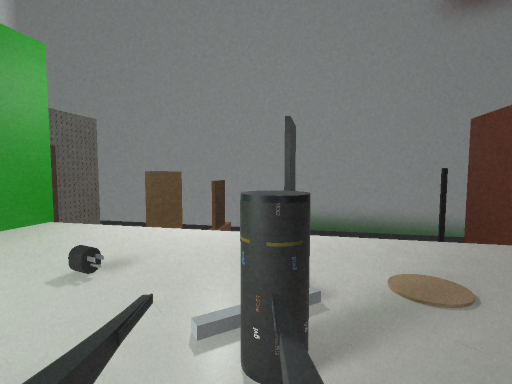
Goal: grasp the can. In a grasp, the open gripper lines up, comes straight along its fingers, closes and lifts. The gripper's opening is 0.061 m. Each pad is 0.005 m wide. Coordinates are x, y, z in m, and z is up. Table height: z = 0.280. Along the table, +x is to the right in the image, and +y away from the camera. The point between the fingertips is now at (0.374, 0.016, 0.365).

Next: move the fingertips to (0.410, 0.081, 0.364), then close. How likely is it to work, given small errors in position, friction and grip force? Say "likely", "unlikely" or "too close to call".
likely

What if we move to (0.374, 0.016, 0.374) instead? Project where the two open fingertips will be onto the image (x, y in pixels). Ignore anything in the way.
(152, 281) and (271, 281)

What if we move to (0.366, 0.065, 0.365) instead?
(167, 266) and (256, 266)

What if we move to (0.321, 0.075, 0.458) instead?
(104, 131) and (192, 131)
